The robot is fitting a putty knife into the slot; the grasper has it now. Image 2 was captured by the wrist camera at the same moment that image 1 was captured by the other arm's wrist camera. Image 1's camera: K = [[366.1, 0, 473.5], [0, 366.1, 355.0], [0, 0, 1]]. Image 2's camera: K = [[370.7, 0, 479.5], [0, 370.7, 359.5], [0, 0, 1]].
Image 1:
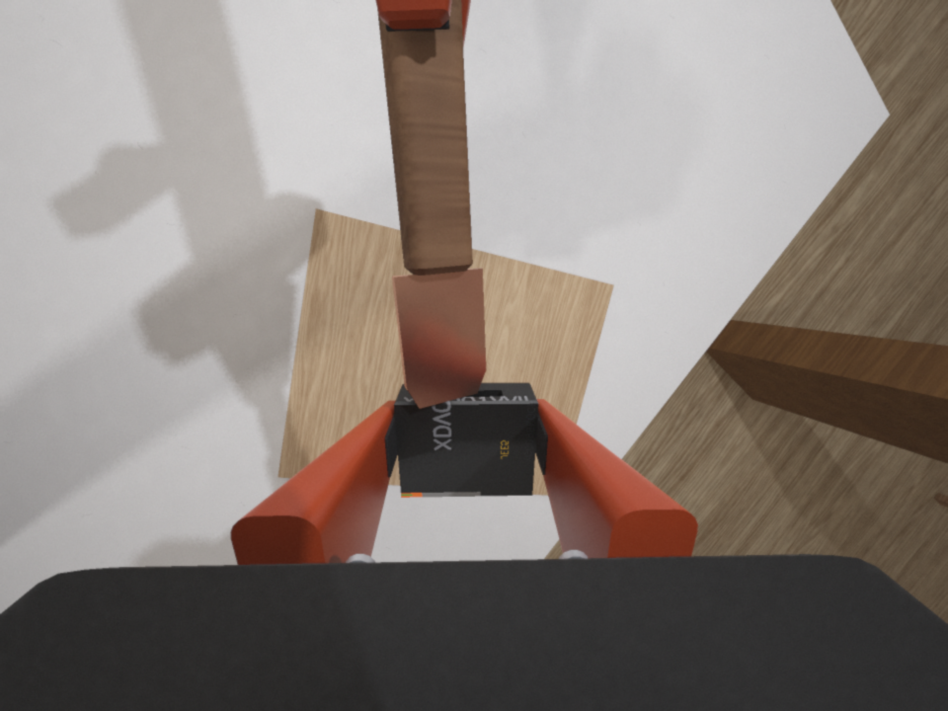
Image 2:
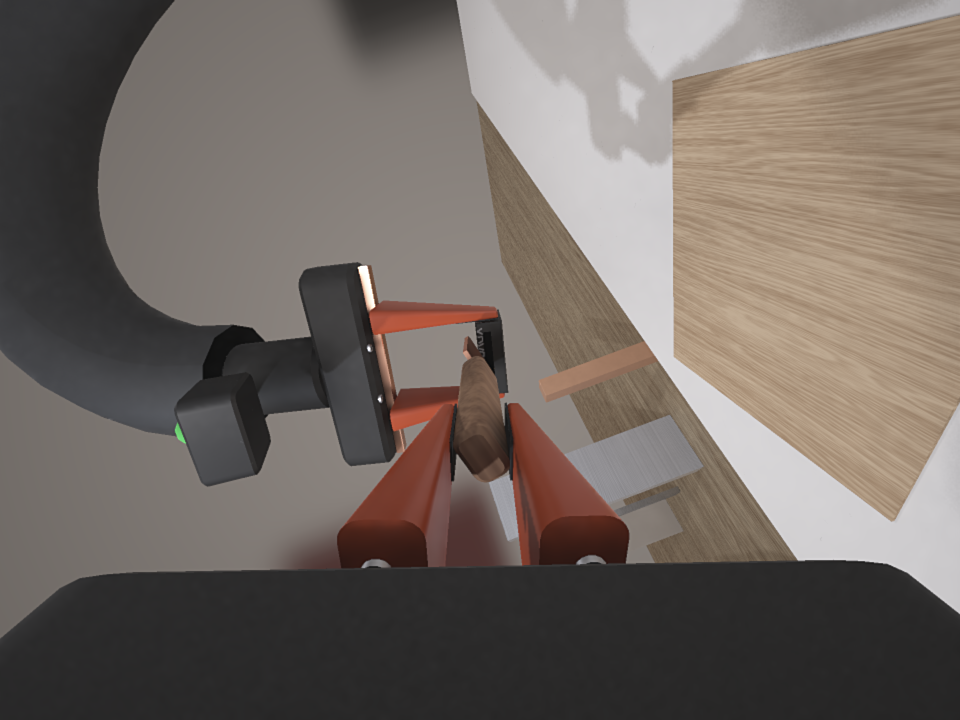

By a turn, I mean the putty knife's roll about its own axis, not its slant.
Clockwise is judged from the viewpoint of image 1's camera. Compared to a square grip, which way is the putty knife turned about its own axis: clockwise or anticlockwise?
Anticlockwise
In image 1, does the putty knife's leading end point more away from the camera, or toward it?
Away
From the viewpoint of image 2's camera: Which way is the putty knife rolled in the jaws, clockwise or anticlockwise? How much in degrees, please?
31° anticlockwise
